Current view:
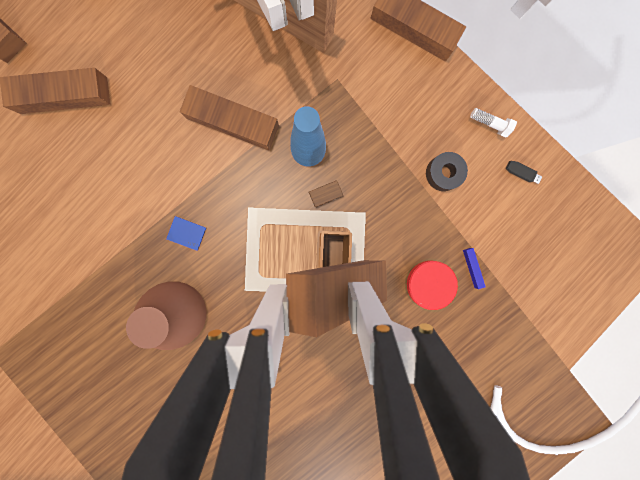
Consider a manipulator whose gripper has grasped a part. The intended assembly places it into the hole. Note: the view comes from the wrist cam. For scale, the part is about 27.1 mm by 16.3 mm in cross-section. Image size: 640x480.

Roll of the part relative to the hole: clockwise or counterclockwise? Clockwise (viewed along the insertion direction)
counterclockwise

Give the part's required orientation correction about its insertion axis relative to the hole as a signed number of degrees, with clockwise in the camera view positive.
4°

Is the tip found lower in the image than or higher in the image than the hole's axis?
lower

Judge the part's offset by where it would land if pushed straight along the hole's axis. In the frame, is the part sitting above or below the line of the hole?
Below

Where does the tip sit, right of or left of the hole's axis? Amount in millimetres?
26 mm right

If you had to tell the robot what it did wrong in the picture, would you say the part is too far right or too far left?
I'd say it's too far right.

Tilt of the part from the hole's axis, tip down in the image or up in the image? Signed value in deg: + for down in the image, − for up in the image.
-1

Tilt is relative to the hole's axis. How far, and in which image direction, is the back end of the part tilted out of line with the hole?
34° to the left
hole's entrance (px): (335,254)
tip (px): (375,279)
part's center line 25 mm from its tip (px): (359,285)
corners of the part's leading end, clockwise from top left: (364,260), (386,260), (387,300), (365,298)
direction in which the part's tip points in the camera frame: [0.55, -0.02, 0.84]
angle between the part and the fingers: 36 degrees
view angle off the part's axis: 24 degrees

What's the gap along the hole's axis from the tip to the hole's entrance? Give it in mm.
Unclear when looking along the axis: about 6 to 29 mm. A side view would help.
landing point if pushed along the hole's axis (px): (371,277)
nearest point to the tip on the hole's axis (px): (337,255)
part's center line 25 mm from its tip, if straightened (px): (384,285)
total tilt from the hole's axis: 34 degrees
